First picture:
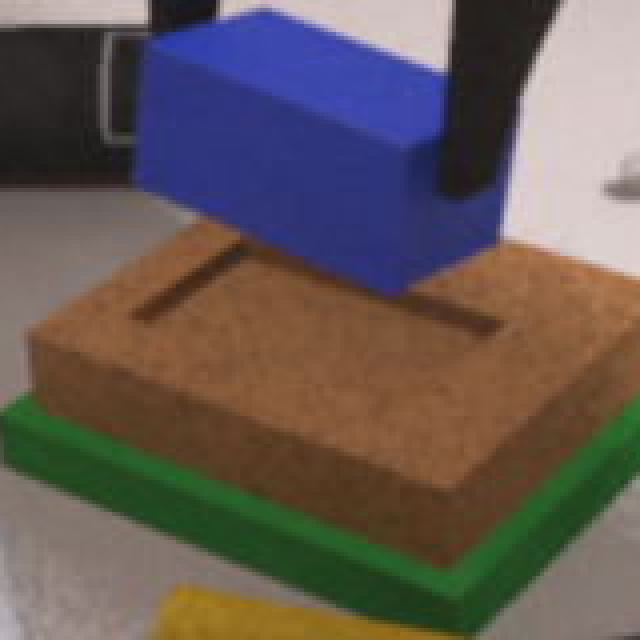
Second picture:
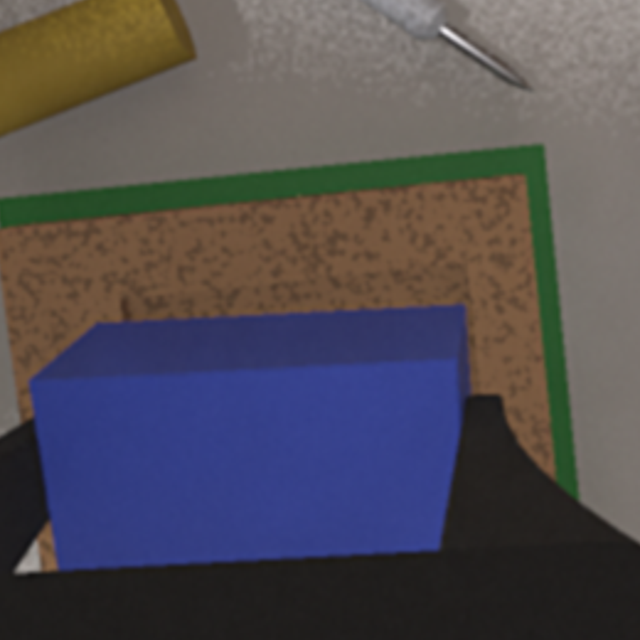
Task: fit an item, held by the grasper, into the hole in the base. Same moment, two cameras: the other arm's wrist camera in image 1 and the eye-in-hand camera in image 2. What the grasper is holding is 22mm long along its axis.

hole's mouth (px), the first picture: (315, 318)
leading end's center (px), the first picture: (314, 215)
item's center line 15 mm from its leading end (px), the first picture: (326, 116)
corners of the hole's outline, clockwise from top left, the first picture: (124, 316), (244, 235), (508, 321), (396, 414)
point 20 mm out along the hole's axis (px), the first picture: (311, 197)
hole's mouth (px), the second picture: (307, 383)
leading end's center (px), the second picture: (292, 413)
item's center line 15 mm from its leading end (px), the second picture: (267, 461)
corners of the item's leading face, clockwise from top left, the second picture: (97, 322), (465, 303), (478, 501), (124, 519)
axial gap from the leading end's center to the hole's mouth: 17 mm
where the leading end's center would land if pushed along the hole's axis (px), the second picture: (307, 387)
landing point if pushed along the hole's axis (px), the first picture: (318, 316)
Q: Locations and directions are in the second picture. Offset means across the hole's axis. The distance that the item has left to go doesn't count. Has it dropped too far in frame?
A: Yes
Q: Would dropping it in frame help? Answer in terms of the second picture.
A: No
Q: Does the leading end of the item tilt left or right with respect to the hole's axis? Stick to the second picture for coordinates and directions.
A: right
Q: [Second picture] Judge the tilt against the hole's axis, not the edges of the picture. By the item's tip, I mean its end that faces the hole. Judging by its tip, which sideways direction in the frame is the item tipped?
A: Right
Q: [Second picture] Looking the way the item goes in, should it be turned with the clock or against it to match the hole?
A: Against it
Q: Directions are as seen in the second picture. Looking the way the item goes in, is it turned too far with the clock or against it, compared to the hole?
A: With it
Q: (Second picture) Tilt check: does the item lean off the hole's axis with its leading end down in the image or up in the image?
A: up
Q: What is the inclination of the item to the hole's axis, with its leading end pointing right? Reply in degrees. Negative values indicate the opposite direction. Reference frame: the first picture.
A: -8.3
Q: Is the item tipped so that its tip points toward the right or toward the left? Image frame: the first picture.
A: Its tip points toward the left.
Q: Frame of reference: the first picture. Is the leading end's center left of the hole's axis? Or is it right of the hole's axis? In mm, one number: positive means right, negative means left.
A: 0
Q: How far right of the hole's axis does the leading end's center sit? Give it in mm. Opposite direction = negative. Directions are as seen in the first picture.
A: 0
